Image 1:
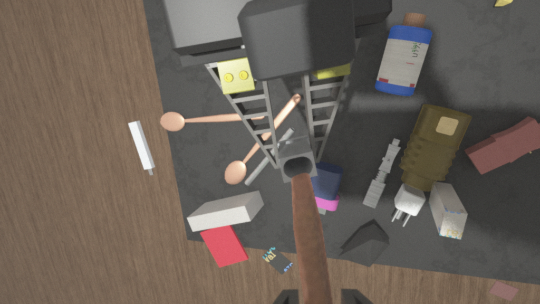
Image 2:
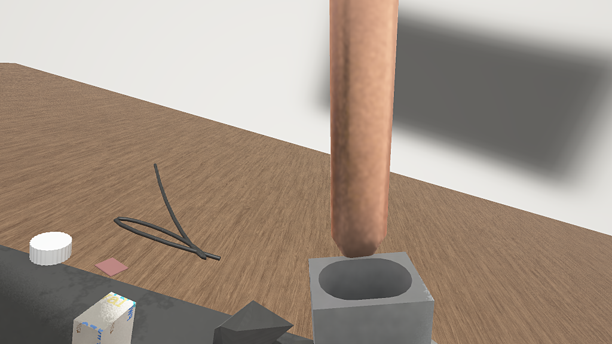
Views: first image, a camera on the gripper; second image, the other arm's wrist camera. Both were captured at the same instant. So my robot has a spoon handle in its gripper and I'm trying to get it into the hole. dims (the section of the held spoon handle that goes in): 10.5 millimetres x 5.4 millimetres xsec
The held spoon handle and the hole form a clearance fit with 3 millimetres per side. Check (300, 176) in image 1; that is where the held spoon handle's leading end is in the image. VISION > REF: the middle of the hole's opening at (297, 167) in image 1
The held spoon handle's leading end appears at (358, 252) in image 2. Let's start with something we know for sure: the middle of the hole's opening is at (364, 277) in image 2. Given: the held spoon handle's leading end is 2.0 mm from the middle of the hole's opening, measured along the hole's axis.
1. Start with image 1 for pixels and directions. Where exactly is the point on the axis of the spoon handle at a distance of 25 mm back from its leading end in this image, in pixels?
(302, 193)

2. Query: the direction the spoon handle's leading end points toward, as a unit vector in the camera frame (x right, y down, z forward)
[0.05, -0.23, 0.97]

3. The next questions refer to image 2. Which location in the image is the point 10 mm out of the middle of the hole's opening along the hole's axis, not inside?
(364, 227)

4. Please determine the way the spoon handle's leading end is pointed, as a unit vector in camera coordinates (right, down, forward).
[0.03, 0.95, 0.32]

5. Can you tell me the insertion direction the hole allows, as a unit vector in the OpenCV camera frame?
[0.05, 0.94, 0.32]

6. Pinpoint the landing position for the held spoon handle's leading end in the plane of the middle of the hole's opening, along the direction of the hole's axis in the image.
(358, 261)

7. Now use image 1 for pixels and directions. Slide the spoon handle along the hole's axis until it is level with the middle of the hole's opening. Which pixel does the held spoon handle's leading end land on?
(300, 175)

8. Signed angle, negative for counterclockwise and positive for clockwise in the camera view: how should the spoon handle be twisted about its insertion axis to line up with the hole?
6°

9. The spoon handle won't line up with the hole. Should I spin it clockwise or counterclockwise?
Spin it 6° clockwise.

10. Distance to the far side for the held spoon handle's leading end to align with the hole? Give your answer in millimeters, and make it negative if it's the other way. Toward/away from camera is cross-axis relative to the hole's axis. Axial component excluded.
-5.0

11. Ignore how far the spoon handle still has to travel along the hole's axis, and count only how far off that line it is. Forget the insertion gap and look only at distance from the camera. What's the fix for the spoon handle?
Move it toward the camera.

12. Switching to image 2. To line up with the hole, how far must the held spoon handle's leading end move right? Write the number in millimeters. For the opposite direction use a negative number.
1.1

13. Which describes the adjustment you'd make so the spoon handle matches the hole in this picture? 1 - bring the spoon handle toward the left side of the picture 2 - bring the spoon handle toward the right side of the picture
2

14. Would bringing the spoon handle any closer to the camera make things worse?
No

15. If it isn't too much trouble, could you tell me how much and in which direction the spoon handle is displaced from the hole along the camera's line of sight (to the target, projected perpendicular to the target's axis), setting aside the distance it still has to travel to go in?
4.9 mm away from the camera
